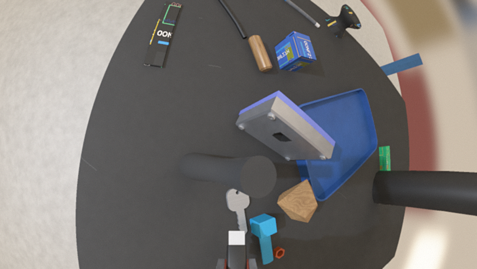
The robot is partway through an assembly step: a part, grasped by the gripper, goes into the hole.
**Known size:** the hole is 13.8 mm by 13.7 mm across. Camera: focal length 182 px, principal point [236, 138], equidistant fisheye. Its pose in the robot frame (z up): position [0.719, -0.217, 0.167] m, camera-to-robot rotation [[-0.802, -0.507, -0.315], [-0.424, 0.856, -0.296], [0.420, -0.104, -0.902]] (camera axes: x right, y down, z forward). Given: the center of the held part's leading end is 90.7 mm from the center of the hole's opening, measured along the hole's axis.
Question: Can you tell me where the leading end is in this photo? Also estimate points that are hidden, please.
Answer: [236, 232]
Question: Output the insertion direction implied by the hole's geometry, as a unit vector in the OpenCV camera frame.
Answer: [0.42, -0.86, 0.30]
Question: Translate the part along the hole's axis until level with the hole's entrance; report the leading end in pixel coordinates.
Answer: [277, 141]
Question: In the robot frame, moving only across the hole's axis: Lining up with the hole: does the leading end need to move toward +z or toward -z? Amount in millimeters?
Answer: +z, 11 mm
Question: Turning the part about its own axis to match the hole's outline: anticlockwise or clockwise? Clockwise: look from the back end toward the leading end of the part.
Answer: Clockwise
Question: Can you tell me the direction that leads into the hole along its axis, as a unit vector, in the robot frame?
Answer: [0.00, -1.00, 0.00]
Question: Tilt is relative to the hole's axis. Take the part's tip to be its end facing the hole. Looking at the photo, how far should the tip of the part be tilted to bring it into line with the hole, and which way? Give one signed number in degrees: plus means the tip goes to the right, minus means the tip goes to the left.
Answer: 25.1°
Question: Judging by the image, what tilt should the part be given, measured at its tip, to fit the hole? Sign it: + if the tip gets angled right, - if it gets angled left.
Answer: 25.1°
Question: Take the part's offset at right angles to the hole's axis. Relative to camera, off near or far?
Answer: Far
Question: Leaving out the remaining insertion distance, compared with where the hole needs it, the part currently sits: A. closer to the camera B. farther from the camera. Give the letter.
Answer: B
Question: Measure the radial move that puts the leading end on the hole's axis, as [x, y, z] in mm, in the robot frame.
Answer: [4.7, 0.0, 10.9]
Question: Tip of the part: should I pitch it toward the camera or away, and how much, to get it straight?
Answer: Toward, 20.9°
